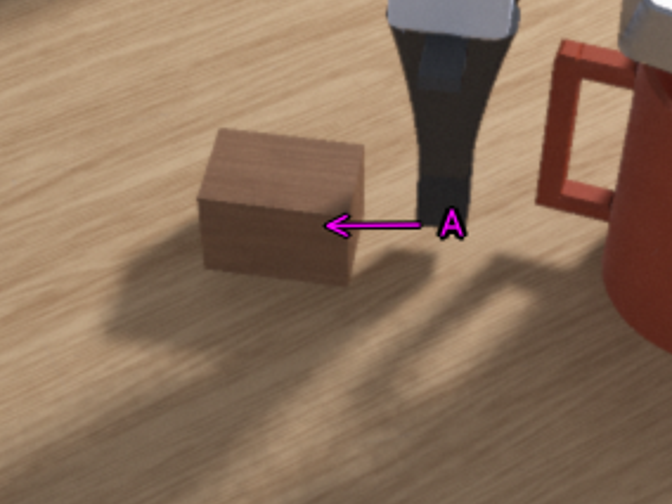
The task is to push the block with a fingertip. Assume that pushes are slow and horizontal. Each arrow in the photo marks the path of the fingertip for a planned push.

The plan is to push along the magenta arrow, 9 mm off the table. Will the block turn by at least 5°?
No
